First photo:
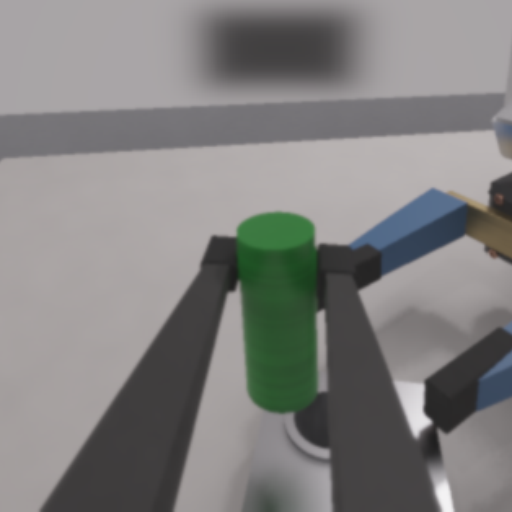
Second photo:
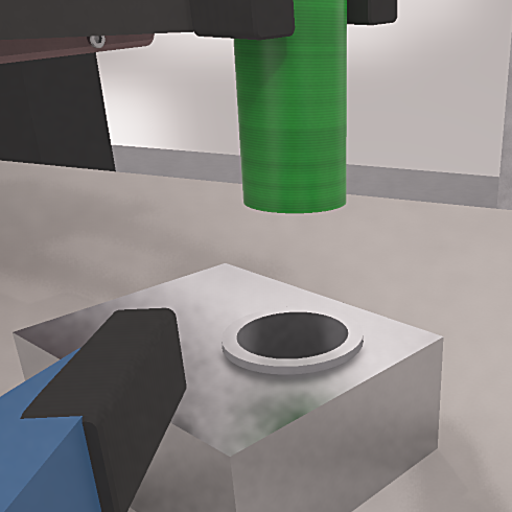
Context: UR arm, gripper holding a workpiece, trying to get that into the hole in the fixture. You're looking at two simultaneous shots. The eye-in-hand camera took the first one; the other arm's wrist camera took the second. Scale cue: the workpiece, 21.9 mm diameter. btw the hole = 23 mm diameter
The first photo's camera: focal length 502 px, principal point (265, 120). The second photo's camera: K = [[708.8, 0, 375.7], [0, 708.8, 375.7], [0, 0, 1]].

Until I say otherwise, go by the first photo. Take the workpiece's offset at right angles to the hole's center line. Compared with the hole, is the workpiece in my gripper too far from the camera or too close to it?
It's too close to the camera.
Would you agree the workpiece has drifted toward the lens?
Yes
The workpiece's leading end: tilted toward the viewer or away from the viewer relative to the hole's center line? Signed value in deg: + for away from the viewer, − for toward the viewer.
0
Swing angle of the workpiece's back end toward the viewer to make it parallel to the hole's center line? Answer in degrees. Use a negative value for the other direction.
0
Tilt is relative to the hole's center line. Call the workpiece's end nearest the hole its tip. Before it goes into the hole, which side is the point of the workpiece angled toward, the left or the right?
It's angled toward the right.
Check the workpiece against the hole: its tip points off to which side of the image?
Right
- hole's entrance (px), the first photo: (328, 418)
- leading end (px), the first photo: (282, 383)
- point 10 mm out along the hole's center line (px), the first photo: (329, 394)
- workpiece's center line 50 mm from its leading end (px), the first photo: (275, 234)
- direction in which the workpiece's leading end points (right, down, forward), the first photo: [0.04, 0.96, 0.27]
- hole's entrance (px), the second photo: (292, 333)
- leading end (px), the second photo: (295, 201)
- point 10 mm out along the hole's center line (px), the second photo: (290, 288)
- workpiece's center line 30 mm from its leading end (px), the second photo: (290, 46)
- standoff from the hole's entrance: 23 mm
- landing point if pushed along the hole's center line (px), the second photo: (300, 300)
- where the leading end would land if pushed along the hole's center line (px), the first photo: (282, 443)
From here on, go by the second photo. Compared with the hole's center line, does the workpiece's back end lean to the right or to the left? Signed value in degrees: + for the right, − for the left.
1
